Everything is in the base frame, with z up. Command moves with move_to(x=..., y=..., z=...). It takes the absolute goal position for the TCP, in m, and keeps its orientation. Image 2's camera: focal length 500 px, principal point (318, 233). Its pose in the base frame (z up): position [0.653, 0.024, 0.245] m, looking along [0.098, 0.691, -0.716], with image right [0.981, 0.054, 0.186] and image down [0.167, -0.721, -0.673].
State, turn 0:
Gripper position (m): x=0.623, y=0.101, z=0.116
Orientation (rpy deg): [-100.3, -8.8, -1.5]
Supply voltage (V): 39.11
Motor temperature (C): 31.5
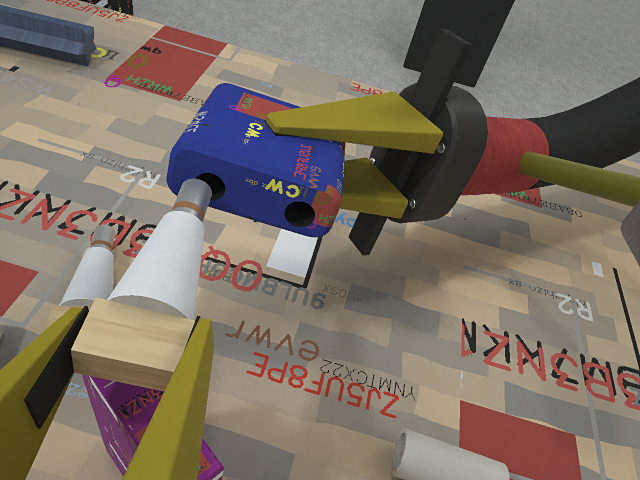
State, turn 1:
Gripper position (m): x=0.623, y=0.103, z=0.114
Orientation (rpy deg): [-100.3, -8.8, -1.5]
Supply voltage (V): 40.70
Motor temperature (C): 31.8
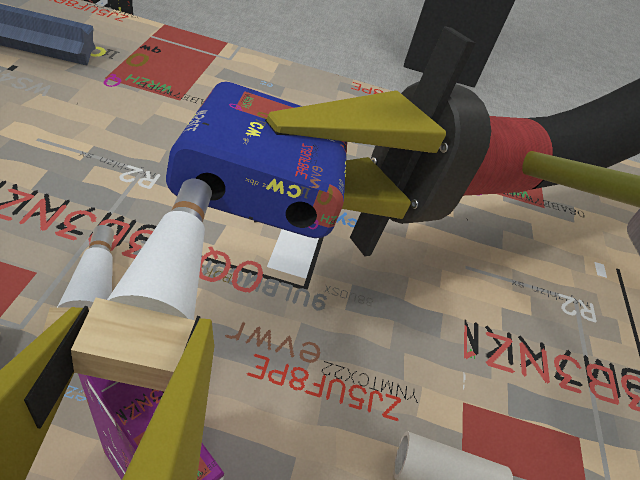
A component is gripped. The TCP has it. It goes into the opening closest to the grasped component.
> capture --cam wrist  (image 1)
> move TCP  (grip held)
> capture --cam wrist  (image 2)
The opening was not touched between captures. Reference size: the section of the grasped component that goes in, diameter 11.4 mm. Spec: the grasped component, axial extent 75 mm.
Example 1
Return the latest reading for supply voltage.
40.70 V
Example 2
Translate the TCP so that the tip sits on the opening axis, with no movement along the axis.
move_to(x=0.627, y=0.103, z=0.115)
